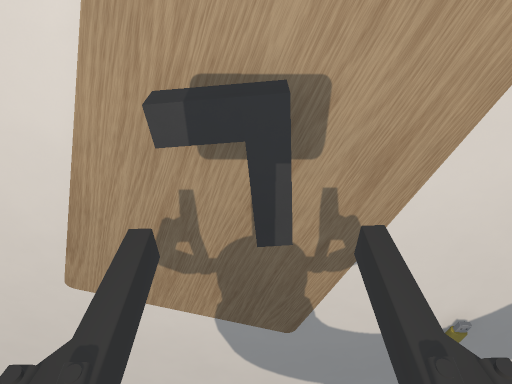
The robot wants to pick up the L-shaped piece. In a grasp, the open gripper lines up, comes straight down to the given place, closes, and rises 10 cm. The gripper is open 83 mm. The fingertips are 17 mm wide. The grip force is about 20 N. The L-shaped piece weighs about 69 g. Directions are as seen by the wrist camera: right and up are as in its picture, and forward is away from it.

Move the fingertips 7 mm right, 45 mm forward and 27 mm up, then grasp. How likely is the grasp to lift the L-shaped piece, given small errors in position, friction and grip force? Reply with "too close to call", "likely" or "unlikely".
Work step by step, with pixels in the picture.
Open fingertips: (195, 181) and (344, 179)
Their height above the table: 27 mm
Way in: clear.
Between the pads: nothing. They close 7 mm short of it.
Answer: unlikely

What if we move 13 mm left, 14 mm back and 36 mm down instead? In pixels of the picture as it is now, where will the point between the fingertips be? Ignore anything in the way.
(222, 346)

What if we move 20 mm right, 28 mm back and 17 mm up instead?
(319, 204)

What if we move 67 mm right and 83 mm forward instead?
(355, 222)

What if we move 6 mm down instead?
(257, 255)

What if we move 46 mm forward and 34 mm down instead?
(256, 290)

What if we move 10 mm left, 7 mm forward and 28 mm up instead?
(234, 175)

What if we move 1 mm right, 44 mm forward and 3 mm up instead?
(257, 223)
